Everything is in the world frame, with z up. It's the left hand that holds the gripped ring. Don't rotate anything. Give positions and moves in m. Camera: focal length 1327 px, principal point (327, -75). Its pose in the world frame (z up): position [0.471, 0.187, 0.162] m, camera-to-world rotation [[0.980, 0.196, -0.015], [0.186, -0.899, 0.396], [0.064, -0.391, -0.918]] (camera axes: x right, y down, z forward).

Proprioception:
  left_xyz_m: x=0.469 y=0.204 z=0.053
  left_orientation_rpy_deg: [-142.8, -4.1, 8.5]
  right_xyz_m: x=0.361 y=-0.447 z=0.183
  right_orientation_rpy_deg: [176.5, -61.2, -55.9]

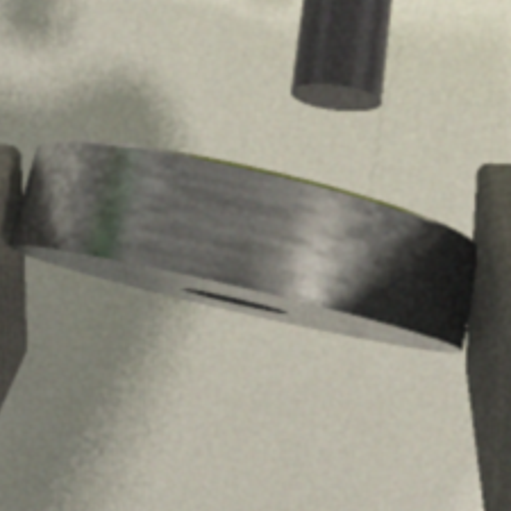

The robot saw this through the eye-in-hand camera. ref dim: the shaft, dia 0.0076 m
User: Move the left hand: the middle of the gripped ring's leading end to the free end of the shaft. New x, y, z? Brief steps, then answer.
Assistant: Now at x=0.469 y=0.204 z=0.053
Move by x=0.005 y=0.009 z=0.001
x: 0.469 + 0.005 = 0.474
y: 0.204 + 0.009 = 0.213
z: 0.053 + 0.001 = 0.054
Answer: x=0.474 y=0.213 z=0.054
